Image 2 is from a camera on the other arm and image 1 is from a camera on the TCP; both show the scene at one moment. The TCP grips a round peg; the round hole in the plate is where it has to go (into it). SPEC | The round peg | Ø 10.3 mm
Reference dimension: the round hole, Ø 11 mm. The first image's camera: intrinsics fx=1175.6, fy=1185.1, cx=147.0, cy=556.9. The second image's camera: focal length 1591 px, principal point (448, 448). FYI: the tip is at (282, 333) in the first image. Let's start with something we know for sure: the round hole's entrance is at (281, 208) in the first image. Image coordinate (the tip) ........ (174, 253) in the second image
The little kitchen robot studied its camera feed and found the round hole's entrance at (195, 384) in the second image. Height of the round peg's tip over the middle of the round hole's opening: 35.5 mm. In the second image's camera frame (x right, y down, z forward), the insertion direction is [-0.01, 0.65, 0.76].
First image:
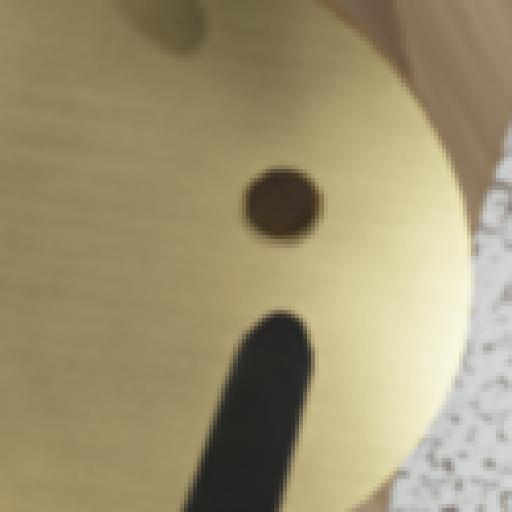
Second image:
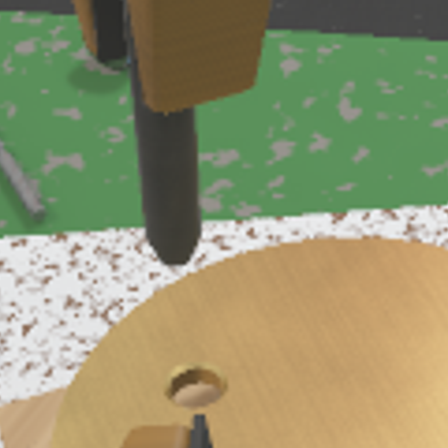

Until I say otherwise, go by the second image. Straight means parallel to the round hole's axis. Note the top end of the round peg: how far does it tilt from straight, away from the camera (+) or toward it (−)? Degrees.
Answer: -8°
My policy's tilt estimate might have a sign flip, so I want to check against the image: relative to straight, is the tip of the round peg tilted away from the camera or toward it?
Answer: The tip is tilted away from the camera.
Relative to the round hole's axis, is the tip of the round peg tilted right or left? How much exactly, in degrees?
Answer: left, 3°
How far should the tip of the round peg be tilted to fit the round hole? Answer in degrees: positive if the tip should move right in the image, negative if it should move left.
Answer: +3°
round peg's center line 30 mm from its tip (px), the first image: (242, 474)
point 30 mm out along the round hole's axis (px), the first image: (281, 310)
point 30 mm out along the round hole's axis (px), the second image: (178, 275)
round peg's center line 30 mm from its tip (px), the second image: (166, 137)
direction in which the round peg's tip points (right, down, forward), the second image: [-0.09, 0.55, 0.83]
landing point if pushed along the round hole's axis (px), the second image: (195, 383)
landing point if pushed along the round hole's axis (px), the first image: (282, 209)
